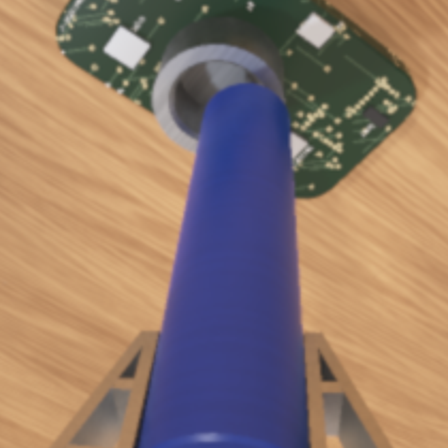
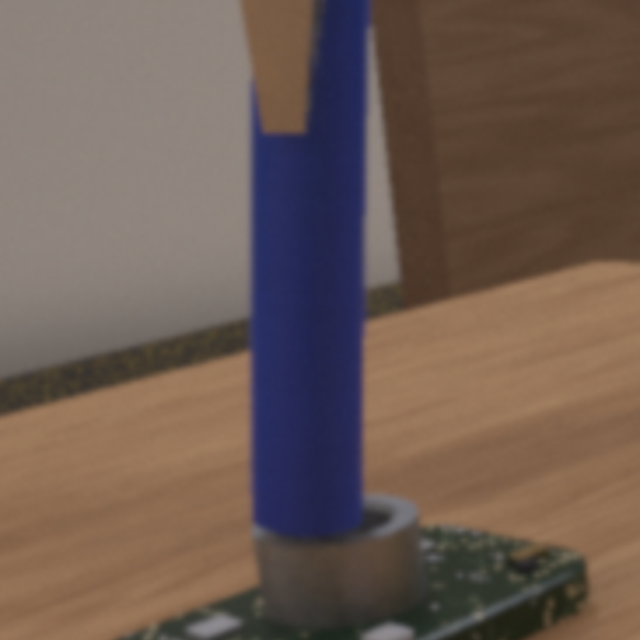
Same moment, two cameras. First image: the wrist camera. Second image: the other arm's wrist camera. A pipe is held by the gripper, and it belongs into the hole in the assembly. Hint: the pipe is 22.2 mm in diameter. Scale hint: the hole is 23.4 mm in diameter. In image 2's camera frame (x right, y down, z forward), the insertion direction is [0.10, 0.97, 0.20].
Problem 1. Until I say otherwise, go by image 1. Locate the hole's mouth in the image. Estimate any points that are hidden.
(218, 104)
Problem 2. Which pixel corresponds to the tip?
(246, 123)
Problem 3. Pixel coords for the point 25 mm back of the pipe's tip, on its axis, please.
(243, 172)
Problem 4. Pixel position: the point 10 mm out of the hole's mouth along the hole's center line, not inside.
(215, 125)
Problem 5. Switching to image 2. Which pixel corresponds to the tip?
(306, 517)
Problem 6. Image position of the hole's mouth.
(334, 520)
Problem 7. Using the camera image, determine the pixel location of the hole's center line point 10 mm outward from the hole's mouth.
(328, 472)
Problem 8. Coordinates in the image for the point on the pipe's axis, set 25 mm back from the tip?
(306, 396)
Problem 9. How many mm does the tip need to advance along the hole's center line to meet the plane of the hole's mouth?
3.1 mm
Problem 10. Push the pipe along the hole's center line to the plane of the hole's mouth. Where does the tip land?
(308, 532)
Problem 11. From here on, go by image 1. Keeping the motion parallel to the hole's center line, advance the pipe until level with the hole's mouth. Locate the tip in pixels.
(246, 116)
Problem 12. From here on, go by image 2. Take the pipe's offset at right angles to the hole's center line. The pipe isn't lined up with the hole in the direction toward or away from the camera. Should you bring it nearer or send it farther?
Farther
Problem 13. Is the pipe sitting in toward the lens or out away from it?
in
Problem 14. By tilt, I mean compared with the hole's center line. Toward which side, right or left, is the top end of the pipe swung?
right
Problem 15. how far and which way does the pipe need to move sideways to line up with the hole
5.4 mm right
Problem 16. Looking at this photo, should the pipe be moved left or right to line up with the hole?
It should be moved right.
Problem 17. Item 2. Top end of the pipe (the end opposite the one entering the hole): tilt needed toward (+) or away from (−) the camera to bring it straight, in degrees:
-2°
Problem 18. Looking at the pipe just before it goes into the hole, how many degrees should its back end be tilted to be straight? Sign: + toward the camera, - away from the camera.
-2°
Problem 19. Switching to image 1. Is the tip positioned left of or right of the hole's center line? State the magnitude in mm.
7.7 mm right
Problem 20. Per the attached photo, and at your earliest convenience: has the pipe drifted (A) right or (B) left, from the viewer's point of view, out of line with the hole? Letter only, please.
A
